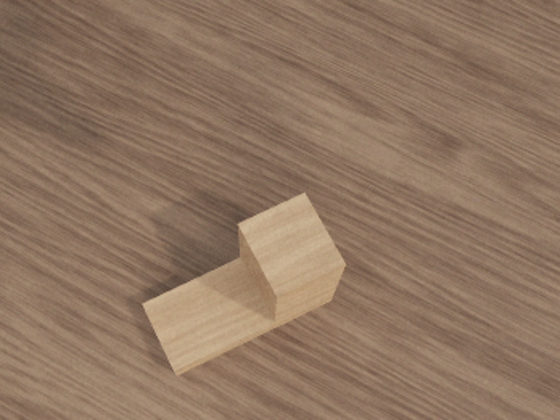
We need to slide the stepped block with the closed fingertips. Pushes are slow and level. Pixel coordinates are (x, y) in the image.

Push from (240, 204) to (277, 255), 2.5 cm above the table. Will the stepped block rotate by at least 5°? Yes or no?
Yes
